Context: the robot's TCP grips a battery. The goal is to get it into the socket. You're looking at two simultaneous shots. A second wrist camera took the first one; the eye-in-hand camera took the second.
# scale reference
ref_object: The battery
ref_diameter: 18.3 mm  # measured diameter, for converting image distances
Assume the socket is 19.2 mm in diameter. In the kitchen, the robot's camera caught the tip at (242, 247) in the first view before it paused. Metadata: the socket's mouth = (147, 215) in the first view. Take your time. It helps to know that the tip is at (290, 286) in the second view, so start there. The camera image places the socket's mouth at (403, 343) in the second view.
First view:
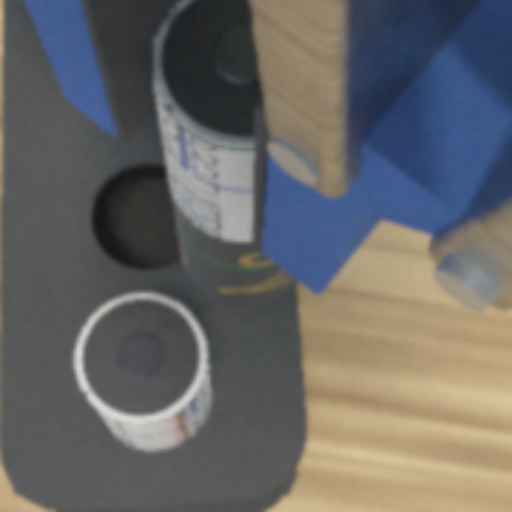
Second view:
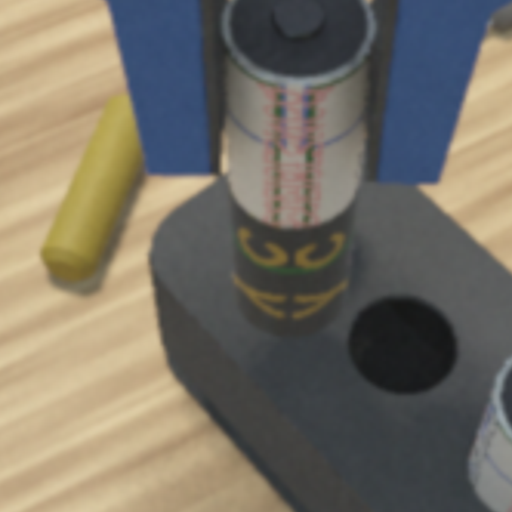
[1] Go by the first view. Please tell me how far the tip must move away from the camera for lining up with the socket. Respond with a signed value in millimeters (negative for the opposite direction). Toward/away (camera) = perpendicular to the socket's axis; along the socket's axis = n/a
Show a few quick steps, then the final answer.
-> The first view: tip at (242, 247), socket at (147, 215)
The second view: tip at (290, 286), socket at (403, 343)
Let g be the gap along the axis, d the offset away from the first view's camera, and s the offset to the right in the first view
s ≈ 14.2 mm
In the first view it looks -7.9 mm out along the axis: 0.32 g + 0.94 d - 0.1 s = -7.9
In the second view it looks 5.1 mm out along the axis: 0.45 g - 0.48 d - 0.76 s = 5.1
Solving: g = 20.5 mm, d = -13.9 mm
=> 13.9
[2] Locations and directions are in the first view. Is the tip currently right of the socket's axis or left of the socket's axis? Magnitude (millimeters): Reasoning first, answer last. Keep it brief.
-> Tip at (242, 247), socket at (147, 215)
Gap along the axis ≈ 20.7 mm
Pushed straight in, it lands at (242, 283)
Its miss has a component of 85.8 px right
Scale that way ≈ 6.05 px/mm
Offset = 85.8 / 6.05 = 14.2 mm
=> 14.2 mm right
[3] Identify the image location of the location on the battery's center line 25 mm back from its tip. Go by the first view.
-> (243, 192)
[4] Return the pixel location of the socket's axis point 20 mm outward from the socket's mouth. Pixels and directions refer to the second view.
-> (413, 287)
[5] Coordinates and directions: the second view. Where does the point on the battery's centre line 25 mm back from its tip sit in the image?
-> (292, 202)
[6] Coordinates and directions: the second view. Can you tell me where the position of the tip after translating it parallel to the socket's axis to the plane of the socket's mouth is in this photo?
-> (288, 344)
